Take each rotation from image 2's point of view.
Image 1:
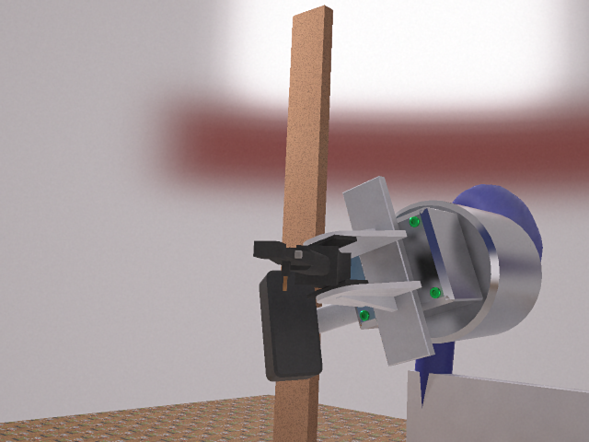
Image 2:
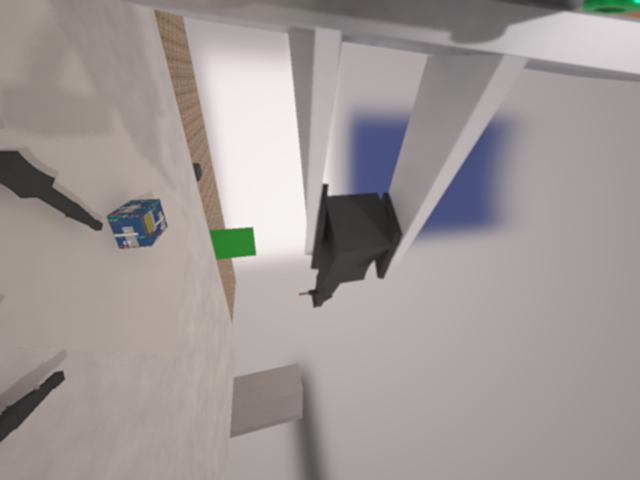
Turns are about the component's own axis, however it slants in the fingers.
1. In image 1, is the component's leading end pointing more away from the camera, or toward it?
toward
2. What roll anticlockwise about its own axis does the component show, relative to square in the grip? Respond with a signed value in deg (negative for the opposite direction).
18
